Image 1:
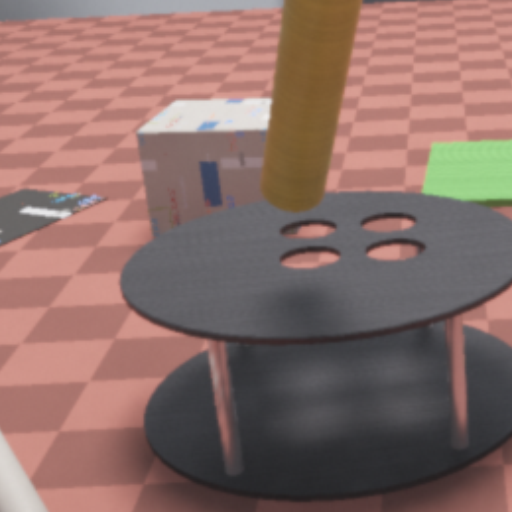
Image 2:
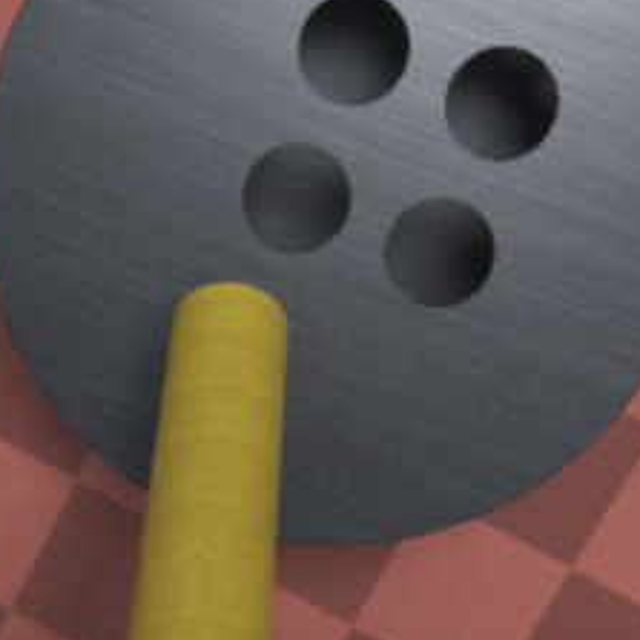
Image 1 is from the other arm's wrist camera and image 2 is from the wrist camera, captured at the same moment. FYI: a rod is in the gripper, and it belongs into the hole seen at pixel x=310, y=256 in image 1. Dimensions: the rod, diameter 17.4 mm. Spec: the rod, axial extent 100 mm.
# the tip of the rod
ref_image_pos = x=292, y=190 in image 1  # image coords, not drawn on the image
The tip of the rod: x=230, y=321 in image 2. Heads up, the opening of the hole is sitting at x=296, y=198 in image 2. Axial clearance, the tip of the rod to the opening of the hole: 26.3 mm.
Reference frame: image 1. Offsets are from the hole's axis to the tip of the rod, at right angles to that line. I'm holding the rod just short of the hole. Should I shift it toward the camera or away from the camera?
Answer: I should shift it away from the camera.
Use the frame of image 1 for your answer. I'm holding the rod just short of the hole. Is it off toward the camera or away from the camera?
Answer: It's off toward the camera.
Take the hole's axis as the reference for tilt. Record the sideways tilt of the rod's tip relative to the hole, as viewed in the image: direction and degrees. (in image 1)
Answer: Left, 10°
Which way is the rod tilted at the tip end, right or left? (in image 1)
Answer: Left
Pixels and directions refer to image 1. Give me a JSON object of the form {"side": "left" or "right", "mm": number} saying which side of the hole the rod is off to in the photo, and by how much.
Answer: {"side": "left", "mm": 3.1}
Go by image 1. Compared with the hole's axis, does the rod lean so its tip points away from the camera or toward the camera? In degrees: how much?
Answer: 32 degrees away
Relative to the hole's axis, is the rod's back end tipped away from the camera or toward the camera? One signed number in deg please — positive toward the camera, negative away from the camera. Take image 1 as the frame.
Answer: 32
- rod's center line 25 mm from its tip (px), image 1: x=302, y=125
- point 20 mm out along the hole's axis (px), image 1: x=303, y=191
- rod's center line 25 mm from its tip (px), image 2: x=218, y=443
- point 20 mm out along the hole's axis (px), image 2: x=293, y=206
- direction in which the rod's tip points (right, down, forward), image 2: [0.11, -0.73, 0.68]
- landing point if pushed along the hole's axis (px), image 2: x=241, y=298
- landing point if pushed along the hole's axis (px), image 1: x=301, y=280
